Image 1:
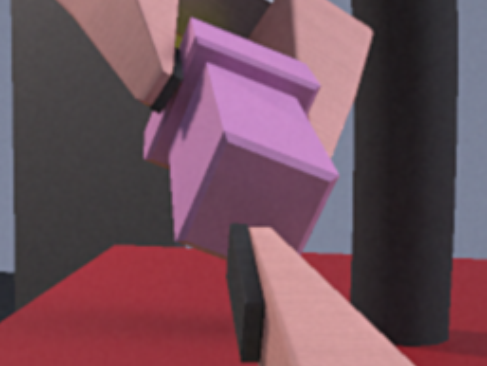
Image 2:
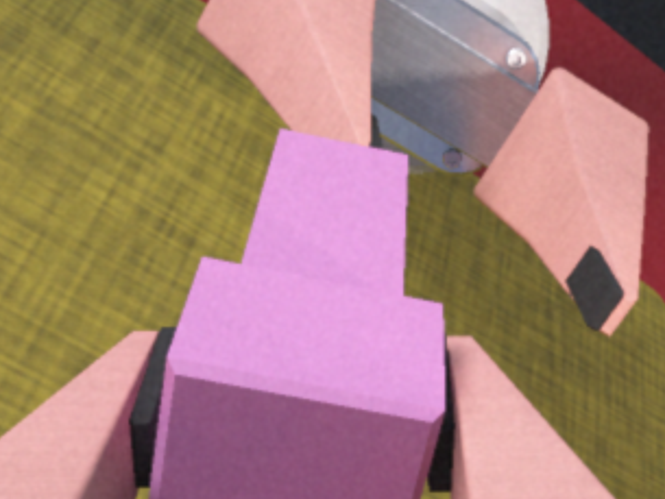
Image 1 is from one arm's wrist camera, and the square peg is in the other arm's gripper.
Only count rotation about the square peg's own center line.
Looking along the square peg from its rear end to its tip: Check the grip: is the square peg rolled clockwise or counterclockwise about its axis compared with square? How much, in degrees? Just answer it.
Clockwise, 10 degrees
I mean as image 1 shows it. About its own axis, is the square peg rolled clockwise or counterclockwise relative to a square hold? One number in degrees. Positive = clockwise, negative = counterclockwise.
-10
